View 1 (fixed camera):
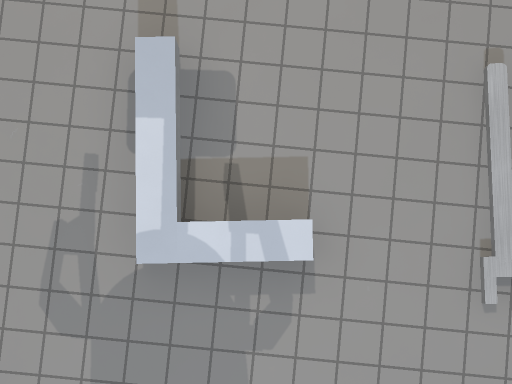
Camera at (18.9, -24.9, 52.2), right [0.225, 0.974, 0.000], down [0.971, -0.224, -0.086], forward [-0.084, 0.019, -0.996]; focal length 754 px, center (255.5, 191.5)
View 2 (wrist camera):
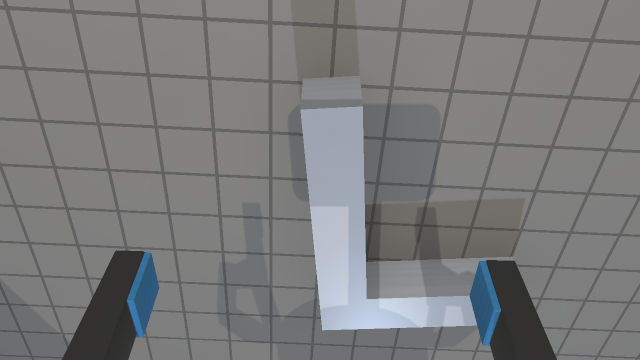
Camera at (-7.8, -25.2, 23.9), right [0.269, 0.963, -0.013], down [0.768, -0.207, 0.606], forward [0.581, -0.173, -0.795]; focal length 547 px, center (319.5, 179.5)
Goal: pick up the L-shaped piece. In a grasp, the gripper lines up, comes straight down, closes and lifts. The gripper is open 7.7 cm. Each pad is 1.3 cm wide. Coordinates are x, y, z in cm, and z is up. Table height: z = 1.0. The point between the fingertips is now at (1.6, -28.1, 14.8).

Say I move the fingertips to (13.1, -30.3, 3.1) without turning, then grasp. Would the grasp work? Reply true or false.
true

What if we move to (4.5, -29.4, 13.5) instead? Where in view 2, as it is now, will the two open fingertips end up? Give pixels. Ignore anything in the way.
(170, 312) and (431, 319)

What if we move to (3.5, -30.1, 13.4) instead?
(133, 292) and (400, 299)

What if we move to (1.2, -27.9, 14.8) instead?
(156, 254) and (481, 263)
